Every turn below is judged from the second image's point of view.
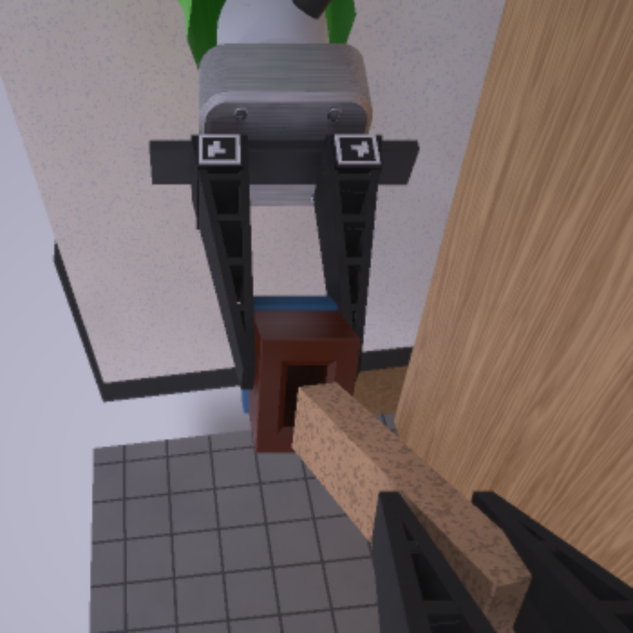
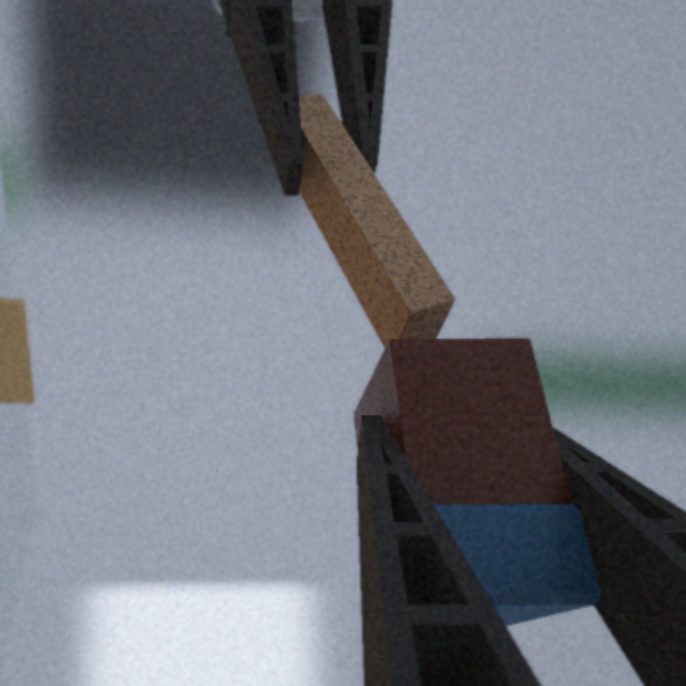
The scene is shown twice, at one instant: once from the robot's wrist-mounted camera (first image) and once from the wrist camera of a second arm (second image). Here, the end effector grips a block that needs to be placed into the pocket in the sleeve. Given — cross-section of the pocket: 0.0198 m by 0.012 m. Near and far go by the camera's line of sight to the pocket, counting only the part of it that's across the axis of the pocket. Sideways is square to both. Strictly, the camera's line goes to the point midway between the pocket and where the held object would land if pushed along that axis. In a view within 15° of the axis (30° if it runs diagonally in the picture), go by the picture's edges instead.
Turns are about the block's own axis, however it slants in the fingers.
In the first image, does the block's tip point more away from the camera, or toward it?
away

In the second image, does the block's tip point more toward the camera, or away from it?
toward
